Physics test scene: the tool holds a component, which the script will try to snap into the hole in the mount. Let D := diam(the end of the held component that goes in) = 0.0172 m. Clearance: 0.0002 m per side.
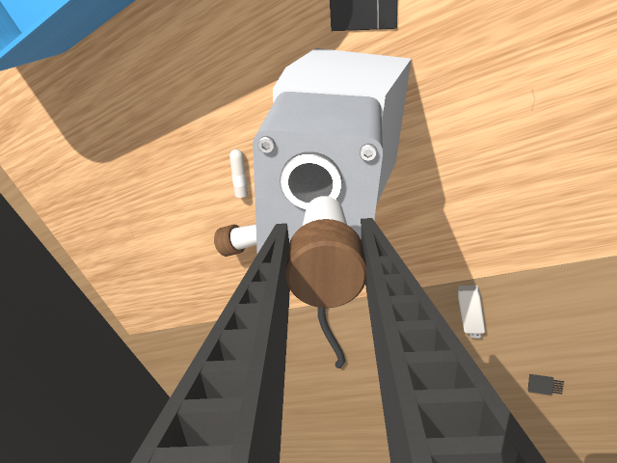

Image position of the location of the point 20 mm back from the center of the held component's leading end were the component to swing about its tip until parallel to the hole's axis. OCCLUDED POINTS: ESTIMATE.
[319, 243]
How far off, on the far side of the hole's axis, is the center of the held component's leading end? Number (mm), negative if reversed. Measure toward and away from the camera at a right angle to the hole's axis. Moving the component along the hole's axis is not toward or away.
+4.4
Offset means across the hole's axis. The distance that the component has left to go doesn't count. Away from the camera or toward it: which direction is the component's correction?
Toward the camera.
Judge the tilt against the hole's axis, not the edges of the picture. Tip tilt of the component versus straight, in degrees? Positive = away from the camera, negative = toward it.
+5°
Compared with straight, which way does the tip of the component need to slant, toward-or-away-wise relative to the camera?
Toward the camera
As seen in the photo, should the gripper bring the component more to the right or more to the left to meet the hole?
It should bring it more to the left.
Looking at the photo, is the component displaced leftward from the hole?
No
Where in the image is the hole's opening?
[310, 183]
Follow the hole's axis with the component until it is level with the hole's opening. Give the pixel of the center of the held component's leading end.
[327, 197]
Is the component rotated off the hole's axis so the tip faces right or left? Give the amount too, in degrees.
5 degrees left
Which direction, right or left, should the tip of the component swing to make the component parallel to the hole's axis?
right
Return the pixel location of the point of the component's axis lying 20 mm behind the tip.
[325, 240]
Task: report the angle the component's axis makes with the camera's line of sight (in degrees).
27
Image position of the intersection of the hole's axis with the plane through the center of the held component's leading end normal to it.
[306, 199]
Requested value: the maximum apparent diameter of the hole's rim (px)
45
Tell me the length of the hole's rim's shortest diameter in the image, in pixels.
40
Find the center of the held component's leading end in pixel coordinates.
[324, 213]
